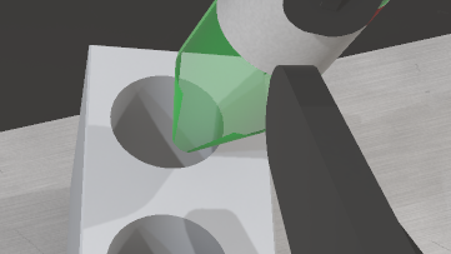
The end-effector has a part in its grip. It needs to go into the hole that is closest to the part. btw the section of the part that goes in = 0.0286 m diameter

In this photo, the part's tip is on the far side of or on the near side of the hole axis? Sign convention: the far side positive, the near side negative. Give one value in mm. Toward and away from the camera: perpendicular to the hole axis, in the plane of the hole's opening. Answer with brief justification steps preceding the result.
Tip at (185, 140), hole at (167, 120)
Gap along the axis ≈ 3.7 mm
Pushed straight in, it lands at (183, 148)
Its miss has a component of 22.9 px to the near side
Scale that way ≈ 3.16 px/mm
Offset = 22.9 / 3.16 = 7.2 mm
So: -7.2

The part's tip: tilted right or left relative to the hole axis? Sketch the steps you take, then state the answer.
Tip at (185, 140)
30 mm back along its center line: (239, 72)
If it were straight, that would be at (205, 66)
The difference has a component of 35.2 px right
At about 4.4 px/mm, that's 35.2 / 4.4 = 8.0 mm
Its top leans asin(8.0 / 30) = 15° that way, so its tip points left
So: Left

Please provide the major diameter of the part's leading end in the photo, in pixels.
28 px

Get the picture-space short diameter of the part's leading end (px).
21 px

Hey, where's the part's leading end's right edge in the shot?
(197, 145)

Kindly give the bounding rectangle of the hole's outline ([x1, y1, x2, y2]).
[110, 75, 223, 168]

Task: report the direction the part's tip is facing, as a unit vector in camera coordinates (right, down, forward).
[-0.31, 0.54, 0.79]

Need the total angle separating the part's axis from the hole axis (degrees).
16 degrees
